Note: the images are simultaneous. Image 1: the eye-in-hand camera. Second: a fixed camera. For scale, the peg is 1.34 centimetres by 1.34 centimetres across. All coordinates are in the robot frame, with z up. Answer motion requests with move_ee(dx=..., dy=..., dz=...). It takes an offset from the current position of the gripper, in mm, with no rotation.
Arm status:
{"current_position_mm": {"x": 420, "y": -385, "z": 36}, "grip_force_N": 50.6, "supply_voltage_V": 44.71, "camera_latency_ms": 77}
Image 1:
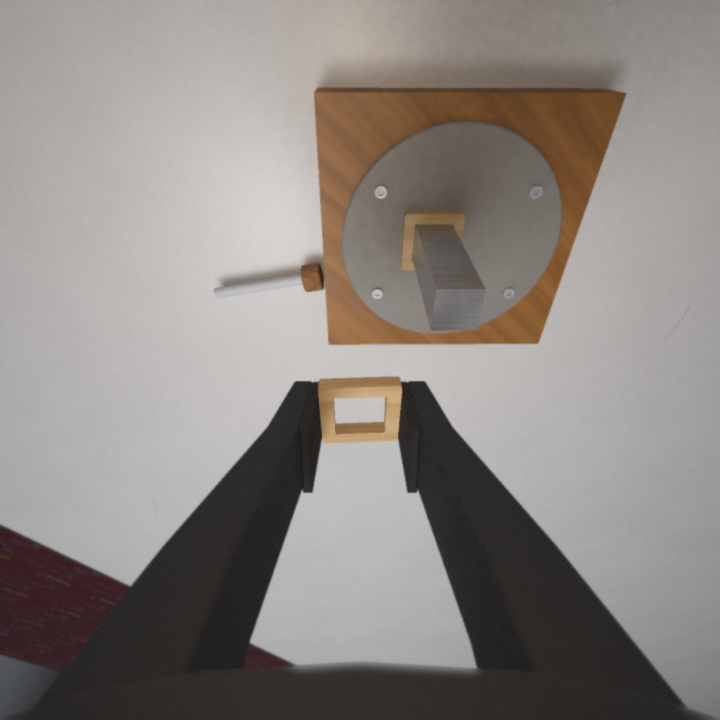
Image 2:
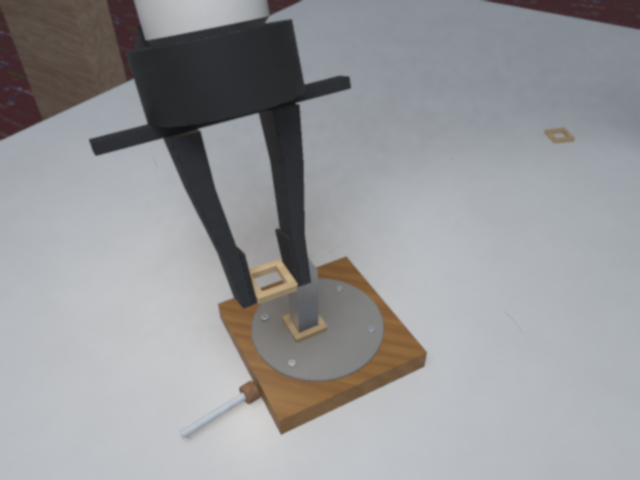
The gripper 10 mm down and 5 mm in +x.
move_ee(dx=5, dy=0, dz=-10)

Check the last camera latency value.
77 ms

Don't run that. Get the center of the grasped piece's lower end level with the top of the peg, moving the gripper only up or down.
move_ee(dx=0, dy=0, dz=-17)
